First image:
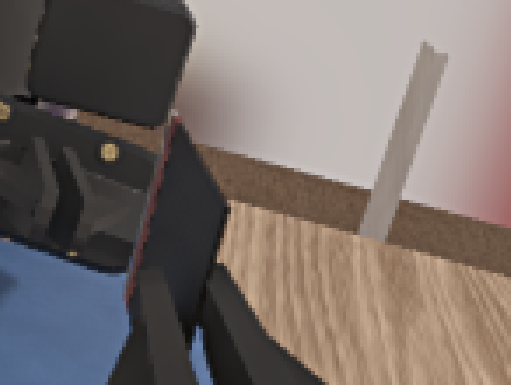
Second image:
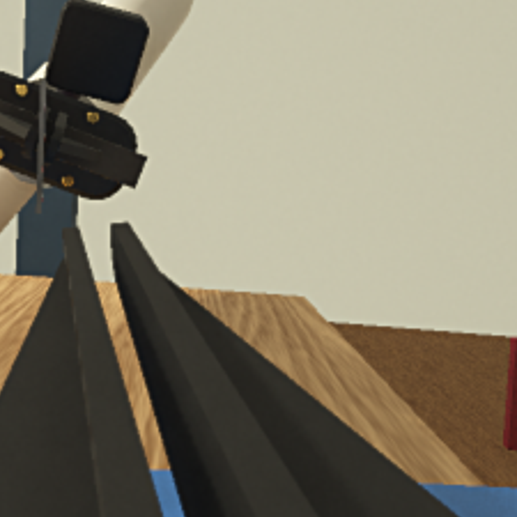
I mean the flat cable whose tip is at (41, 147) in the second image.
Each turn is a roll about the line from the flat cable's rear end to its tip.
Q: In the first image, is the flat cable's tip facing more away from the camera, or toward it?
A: Away
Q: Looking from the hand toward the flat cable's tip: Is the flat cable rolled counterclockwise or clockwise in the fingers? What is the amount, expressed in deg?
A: Clockwise, 18.9°
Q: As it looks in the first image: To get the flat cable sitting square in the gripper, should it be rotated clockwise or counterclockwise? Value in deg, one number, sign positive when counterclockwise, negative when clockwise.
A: 18.9
